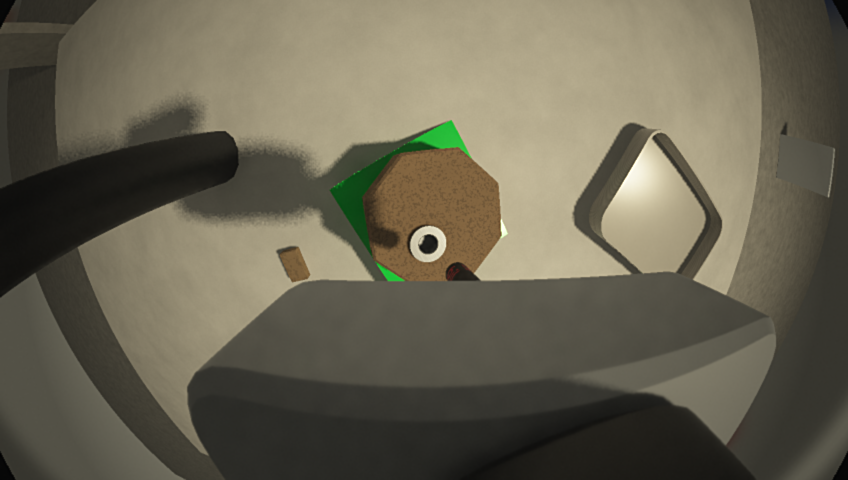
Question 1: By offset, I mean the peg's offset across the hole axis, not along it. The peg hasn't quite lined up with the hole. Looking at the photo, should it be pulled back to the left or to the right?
It should be pulled back to the left.
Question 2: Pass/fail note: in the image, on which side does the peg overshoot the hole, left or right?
Right
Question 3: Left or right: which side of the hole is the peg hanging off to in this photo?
right
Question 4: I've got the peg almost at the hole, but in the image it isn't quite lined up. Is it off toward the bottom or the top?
bottom
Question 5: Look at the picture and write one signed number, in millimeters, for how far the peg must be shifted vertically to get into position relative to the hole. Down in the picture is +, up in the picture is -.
-4 mm
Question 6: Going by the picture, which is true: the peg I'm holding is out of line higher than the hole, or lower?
lower
